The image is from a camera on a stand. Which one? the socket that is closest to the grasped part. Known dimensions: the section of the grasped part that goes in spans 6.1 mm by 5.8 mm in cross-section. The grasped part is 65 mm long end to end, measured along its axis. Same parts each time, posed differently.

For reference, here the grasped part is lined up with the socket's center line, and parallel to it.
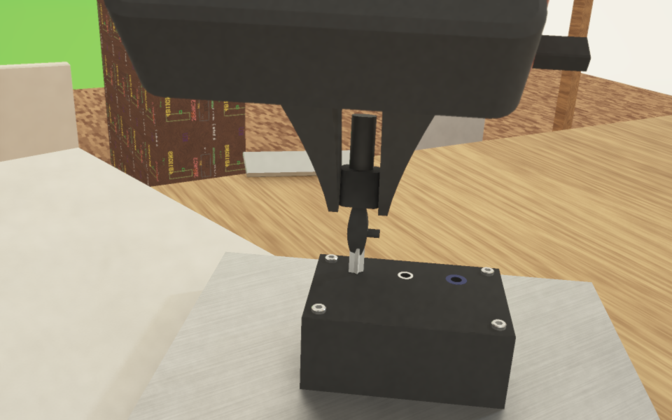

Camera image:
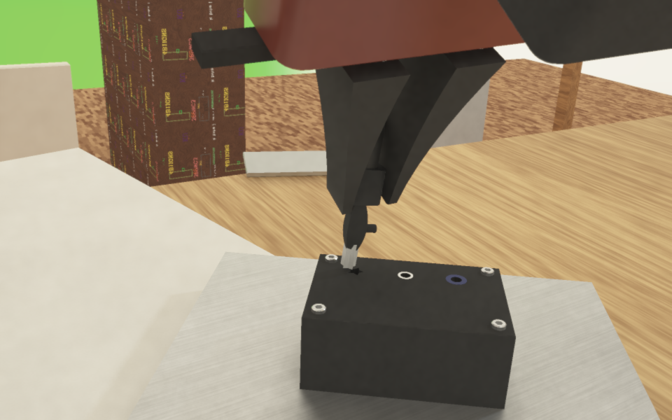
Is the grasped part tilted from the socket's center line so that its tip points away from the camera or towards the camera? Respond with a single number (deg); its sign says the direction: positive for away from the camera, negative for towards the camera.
2.0

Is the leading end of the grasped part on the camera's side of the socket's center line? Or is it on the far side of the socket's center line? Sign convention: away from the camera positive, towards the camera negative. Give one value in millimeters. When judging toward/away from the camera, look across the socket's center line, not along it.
0.8

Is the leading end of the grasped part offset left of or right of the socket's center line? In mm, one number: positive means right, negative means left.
-3.2

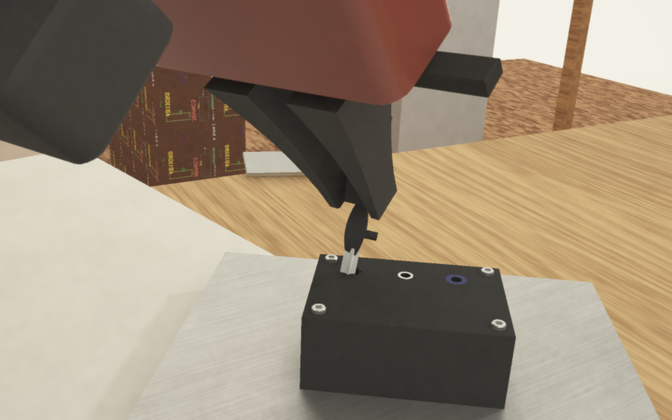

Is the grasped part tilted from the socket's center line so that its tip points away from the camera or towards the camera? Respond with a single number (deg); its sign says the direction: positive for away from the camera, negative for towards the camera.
-7.5

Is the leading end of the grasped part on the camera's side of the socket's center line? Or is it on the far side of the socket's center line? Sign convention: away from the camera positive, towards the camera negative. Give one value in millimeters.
-2.5

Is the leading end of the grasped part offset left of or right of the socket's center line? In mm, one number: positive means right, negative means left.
-3.4

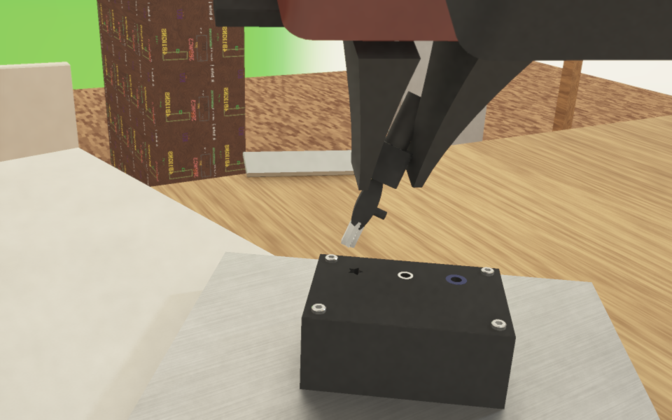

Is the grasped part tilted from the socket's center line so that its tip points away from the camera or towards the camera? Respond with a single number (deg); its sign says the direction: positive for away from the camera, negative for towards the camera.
-9.3

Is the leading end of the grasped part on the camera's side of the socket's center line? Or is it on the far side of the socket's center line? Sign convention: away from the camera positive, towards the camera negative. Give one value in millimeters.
-0.8

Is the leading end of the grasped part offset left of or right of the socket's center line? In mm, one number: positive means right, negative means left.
-4.1

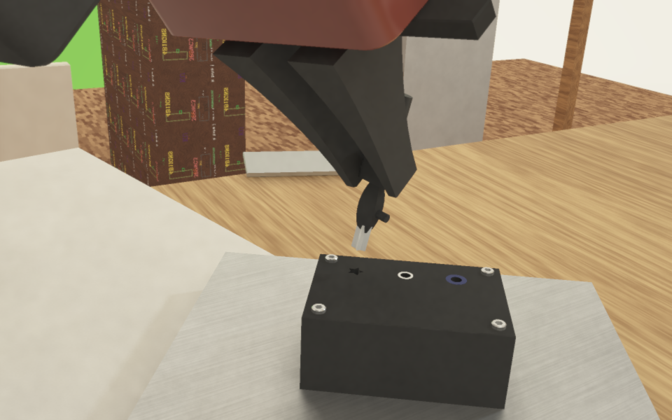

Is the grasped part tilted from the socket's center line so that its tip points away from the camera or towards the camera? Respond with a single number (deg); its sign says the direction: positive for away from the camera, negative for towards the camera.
0.1

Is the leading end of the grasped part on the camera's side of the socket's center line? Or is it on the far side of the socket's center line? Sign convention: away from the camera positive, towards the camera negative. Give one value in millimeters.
1.2

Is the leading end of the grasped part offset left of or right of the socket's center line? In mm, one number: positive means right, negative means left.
0.9

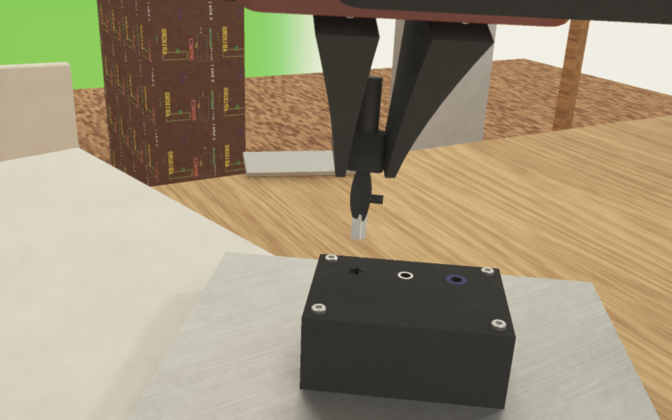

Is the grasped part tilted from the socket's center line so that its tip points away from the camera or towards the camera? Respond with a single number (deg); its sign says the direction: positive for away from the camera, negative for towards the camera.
-1.2

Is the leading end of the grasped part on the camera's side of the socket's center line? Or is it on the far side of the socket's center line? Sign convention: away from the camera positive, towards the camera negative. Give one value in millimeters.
2.1

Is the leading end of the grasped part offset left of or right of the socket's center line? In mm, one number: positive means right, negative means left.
0.1

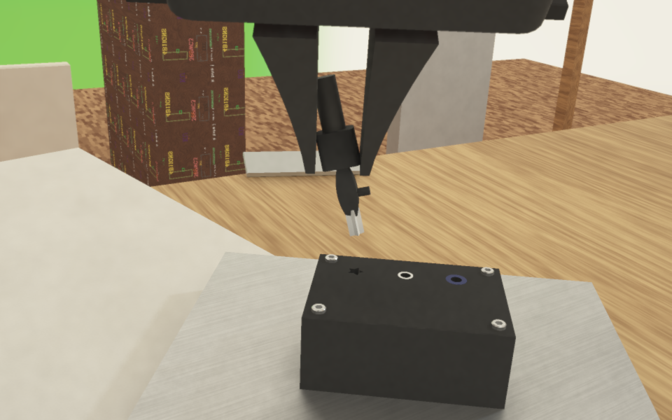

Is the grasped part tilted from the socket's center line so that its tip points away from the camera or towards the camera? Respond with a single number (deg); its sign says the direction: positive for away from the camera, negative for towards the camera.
-1.9

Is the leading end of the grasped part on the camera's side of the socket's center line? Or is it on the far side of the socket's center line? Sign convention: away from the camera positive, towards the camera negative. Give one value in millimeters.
6.1

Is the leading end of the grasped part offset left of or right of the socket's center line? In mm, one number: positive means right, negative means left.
-0.4
